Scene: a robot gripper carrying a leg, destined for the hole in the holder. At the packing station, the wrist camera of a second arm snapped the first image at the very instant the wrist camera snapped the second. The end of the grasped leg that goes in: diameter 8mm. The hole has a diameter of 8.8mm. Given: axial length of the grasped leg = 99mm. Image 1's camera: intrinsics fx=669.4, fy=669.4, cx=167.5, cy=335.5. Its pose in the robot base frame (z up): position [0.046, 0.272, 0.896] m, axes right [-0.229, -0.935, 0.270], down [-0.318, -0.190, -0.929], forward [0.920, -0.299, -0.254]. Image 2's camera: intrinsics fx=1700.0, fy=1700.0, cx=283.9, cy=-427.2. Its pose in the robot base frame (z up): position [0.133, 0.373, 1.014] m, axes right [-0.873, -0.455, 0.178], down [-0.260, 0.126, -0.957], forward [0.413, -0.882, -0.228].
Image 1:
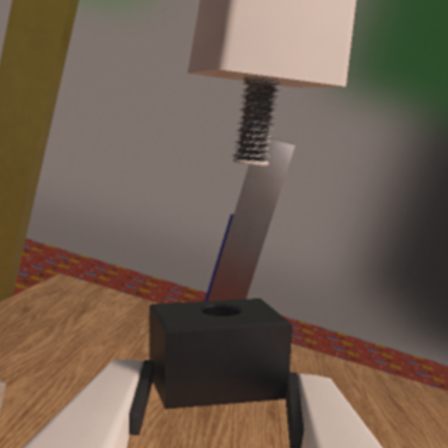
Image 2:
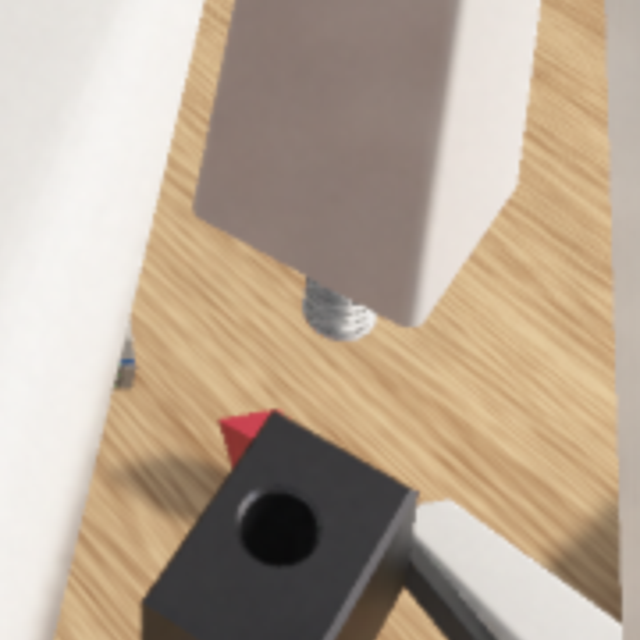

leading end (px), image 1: x=249, y=163
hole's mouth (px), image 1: x=221, y=309
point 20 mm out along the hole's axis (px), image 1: x=223, y=221
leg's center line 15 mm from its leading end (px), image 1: x=260, y=86
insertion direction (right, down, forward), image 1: [0.00, 0.95, 0.33]
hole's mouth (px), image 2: x=279, y=525
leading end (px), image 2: x=338, y=313
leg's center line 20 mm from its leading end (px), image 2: x=363, y=165
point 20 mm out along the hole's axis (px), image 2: x=287, y=408
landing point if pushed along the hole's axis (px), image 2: x=321, y=508
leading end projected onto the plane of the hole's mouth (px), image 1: x=243, y=312
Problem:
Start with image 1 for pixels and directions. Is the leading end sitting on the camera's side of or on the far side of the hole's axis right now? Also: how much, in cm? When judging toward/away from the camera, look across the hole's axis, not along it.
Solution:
0.2 cm to the camera's side
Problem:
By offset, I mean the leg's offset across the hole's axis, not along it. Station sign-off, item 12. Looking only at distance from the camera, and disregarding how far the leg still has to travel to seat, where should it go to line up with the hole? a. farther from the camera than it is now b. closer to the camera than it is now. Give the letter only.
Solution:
a
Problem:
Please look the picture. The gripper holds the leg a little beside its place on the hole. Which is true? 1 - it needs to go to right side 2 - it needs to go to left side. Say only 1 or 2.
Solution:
2
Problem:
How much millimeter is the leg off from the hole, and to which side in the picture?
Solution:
5 mm to the right
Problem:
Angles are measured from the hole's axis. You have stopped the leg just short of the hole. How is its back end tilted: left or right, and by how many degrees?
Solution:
Right, 6°
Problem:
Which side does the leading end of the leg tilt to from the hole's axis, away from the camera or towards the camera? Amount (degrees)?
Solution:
1 deg towards
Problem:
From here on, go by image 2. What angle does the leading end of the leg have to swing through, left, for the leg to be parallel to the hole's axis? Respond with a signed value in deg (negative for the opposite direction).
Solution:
-3
